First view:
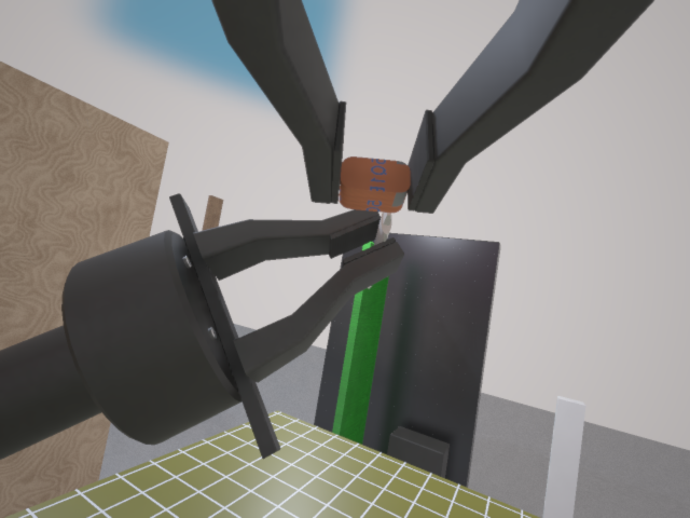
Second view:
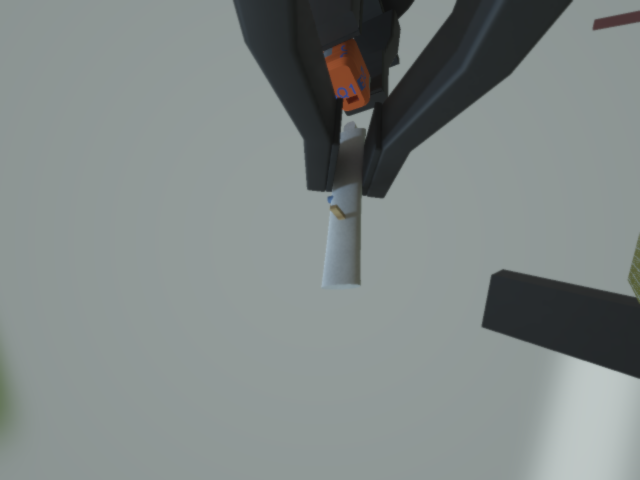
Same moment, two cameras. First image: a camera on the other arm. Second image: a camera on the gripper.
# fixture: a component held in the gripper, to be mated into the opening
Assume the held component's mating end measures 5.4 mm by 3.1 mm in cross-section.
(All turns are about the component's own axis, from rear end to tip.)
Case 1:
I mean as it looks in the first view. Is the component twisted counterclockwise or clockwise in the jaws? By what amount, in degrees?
31 deg clockwise
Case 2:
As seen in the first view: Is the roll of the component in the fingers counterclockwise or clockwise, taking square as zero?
Clockwise
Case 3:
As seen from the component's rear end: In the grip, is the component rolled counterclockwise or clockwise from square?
Counterclockwise
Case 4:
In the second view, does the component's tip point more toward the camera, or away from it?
Away
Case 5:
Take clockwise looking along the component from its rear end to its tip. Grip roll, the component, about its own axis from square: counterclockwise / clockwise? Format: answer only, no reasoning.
Counterclockwise
